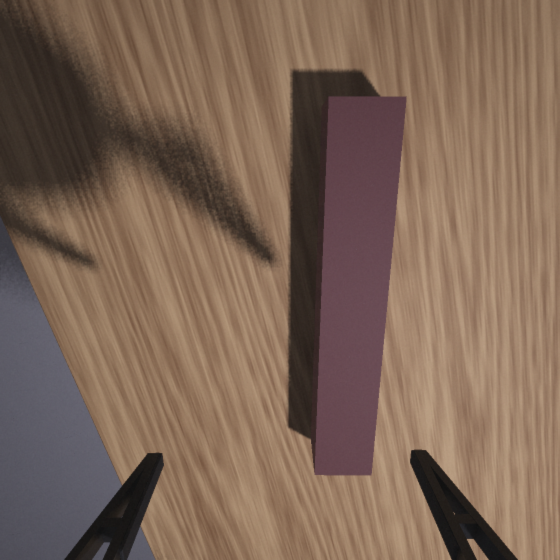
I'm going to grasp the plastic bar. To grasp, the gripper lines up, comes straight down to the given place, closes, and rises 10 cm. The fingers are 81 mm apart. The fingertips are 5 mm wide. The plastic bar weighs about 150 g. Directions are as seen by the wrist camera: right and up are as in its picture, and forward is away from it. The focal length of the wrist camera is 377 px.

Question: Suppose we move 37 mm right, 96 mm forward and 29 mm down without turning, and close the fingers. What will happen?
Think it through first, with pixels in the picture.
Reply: Open fingertips: (277, 430) and (416, 428)
Their height above the table: 10 mm
Way in: clear.
The fingers overlap it by 18 mm from their tips.
Width at the pads: 30 mm
Once gripped, the pads press on it head-on.
Weight: about 150 g
Center of mass: (348, 304), 79 mm horizontally from the middle of where it's gripped
The pads can hold that.
Answer: It's held firmly, and lifts cleanly.

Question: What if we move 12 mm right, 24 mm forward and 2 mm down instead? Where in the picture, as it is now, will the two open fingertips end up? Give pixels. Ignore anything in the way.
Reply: (212, 434) and (419, 431)

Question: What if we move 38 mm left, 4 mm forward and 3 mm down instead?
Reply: (57, 460) and (295, 457)

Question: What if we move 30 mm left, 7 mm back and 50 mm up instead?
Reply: (60, 307) and (322, 303)
